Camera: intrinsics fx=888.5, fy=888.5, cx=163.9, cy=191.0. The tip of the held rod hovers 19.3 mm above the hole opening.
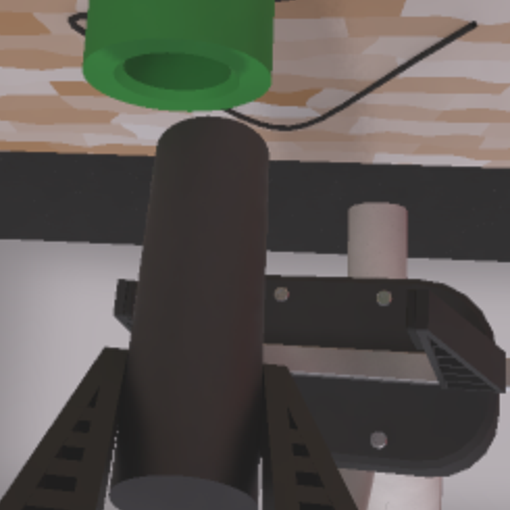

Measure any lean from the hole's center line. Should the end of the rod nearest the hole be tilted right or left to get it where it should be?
left

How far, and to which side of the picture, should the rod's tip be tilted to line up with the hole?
2° to the left

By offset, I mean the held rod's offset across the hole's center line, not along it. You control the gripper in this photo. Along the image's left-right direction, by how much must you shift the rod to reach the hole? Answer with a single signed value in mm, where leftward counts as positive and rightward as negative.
+8.6 mm

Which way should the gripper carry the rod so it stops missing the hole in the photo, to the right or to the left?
It should carry it to the left.

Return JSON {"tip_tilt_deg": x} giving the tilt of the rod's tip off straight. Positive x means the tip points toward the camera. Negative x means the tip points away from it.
{"tip_tilt_deg": -23}

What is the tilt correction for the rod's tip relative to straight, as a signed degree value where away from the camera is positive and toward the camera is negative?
-23°

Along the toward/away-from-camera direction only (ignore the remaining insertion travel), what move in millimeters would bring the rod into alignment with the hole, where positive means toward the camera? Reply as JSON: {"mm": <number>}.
{"mm": -6.9}

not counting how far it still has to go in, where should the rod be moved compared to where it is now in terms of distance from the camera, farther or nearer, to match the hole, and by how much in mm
farther, 6.9 mm
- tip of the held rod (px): [212, 155]
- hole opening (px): [176, 78]
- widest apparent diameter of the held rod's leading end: 113 px
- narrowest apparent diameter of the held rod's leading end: 74 px
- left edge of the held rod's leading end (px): [156, 150]
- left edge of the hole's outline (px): [122, 75]
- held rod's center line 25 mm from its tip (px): [203, 254]
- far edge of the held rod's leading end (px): [208, 190]
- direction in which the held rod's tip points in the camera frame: [0.10, -0.78, 0.62]
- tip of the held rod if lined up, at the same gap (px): [170, 162]
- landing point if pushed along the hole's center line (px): [217, 68]
